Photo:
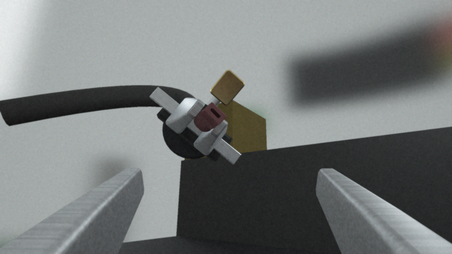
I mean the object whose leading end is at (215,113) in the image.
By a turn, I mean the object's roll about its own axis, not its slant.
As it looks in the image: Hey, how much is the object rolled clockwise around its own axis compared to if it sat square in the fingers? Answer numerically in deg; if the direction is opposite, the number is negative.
5
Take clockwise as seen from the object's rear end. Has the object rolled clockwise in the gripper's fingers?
No
